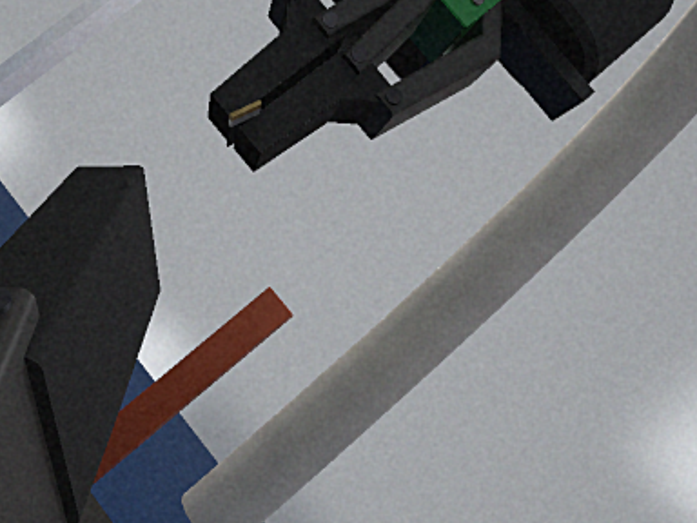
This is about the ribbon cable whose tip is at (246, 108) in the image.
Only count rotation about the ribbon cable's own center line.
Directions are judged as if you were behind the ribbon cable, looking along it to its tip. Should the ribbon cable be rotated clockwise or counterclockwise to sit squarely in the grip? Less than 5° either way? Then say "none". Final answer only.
clockwise

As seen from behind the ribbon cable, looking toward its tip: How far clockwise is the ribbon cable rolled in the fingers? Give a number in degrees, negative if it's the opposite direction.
-13

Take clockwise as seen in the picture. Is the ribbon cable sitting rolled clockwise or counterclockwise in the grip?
clockwise

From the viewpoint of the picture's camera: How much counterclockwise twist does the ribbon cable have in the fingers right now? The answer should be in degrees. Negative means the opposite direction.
-13
